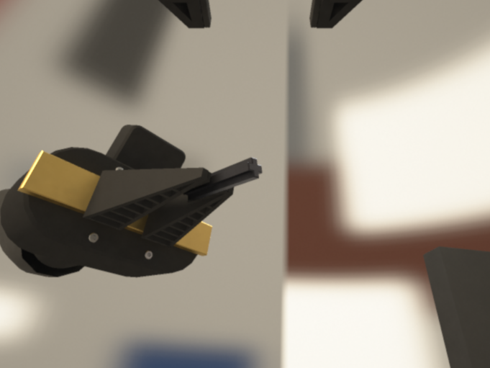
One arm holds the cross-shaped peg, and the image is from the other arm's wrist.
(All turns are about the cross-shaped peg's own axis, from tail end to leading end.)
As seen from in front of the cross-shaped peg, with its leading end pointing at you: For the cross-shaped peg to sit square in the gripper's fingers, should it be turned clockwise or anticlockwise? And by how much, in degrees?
Clockwise, 18.9°
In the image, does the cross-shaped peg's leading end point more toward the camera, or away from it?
Toward
